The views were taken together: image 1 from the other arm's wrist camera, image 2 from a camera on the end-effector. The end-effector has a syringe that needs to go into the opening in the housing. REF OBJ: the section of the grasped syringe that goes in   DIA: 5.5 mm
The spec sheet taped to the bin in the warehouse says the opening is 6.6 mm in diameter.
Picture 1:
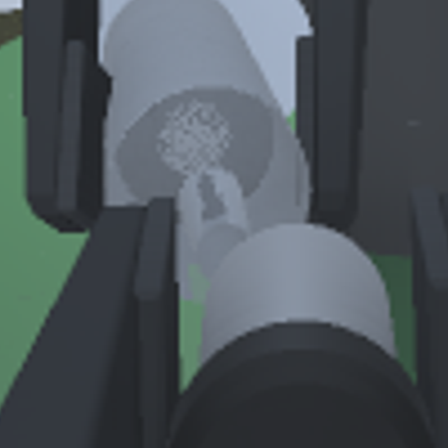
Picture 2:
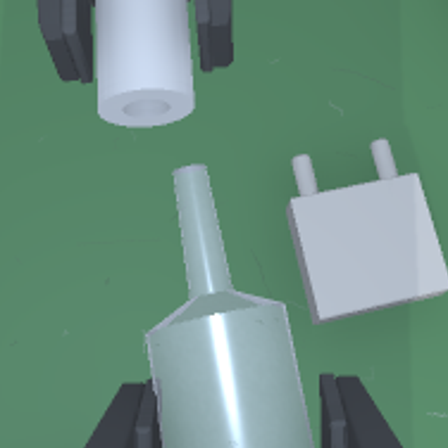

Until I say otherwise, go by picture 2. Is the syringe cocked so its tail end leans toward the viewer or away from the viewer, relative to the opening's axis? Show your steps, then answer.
If it were straight, the syringe would be seen about 71° from end-on
It's seen about 78° from end-on
Its tail end leans 78 - 71 = 7° away from the viewer, so its tip points toward the viewer
=> away
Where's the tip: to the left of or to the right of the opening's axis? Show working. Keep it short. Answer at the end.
Tip at (189, 169), opening at (146, 108)
Gap along the axis ≈ 9.7 mm
Pushed straight in, it lands at (184, 102)
Its miss has a component of 38.5 px to the right
Scale that way ≈ 7.26 px/mm
Offset = 38.5 / 7.26 = 5.3 mm
=> right
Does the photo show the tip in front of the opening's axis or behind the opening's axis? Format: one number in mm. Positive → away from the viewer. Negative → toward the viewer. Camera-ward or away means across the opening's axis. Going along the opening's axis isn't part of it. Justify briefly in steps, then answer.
Picture 2: tip at (189, 169), opening at (146, 108)
Picture 1: tip at (224, 253), opening at (296, 317)
Let g be the gap along the axis, d the offset away from picture 2's camera, and s the offset to the right in picture 2
s ≈ 5.3 mm
In picture 2 it looks 8.4 mm out along the axis: 0.92 g + 0.39 d - 0.01 s = 8.4
In picture 1 it looks 4.7 mm out along the axis: 0.4 g - 0.91 d - 0.05 s = 4.7
Solving: g = 9.7 mm, d = -1.2 mm
=> -1.2
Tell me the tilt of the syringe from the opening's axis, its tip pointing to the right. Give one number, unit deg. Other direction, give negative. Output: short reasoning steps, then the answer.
Tip at (189, 169)
30 mm back along its center line: (231, 407)
If it were straight, that would be at (206, 409)
The difference has a component of 26.5 px to the right
At about 8.34 px/mm, that's 26.5 / 8.34 = 3.2 mm
Its tail end leans asin(3.2 / 30) = 6° that way, so its tip points to the left
=> -6
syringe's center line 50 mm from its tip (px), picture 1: (190, 123)
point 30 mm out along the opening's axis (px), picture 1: (291, 165)
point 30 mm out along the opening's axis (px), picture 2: (157, 331)
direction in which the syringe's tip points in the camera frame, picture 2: [-0.21, -0.91, 0.37]
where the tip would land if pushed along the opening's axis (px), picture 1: (221, 309)
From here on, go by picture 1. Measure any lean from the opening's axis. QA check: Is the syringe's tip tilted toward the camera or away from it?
The tip is tilted 8° toward the camera.
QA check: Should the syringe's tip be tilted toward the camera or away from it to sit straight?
The tip should be tilted 8° away from the camera.
